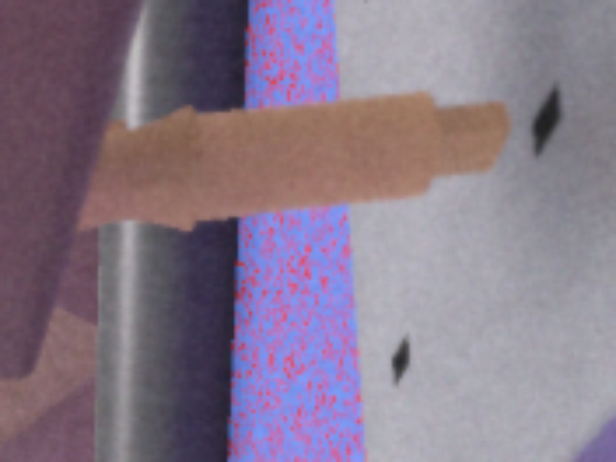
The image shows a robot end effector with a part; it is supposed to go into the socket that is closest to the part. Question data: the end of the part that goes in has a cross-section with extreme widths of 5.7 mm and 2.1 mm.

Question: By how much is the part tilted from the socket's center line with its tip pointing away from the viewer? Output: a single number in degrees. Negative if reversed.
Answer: 4.1

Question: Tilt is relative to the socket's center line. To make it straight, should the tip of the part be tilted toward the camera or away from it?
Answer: The tip should be tilted 4.1° toward the camera.

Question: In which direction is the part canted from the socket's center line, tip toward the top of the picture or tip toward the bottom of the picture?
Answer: Up

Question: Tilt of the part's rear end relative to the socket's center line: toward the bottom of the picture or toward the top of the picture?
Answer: Down

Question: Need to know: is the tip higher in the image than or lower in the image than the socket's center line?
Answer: Lower

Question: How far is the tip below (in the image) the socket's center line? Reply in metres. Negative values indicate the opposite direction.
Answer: 0.0010

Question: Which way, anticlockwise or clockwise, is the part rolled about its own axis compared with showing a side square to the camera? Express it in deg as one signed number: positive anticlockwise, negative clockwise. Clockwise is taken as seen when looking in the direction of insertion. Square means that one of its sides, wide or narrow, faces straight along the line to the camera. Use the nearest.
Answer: 30.0

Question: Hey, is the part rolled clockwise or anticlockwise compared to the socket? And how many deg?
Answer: 5.7° anticlockwise

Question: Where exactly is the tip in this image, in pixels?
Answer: (498, 136)

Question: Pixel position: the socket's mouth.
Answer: (546, 120)

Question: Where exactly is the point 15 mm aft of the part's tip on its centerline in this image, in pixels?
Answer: (278, 159)

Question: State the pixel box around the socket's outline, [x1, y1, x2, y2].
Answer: [531, 78, 562, 161]

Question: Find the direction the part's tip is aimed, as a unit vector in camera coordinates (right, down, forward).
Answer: [0.99, -0.11, 0.06]

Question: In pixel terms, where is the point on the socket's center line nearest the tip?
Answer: (496, 120)

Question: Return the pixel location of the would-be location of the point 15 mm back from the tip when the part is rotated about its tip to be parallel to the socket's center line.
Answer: (274, 136)

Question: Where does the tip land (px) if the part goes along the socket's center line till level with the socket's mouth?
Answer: (548, 136)
